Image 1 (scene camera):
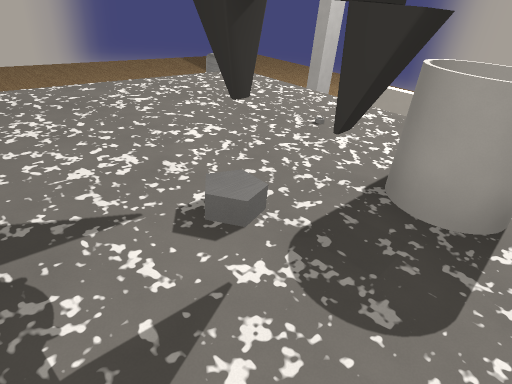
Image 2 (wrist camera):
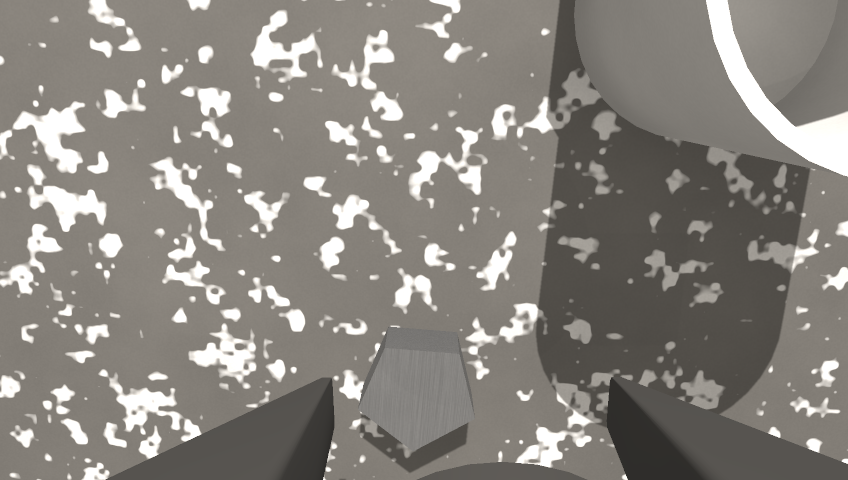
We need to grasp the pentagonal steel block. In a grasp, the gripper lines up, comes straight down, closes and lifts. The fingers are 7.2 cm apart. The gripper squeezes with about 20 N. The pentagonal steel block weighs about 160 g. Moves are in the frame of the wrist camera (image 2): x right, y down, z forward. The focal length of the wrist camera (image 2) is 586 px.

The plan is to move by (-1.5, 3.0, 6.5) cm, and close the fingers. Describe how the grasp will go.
It slips out as the fingers close.
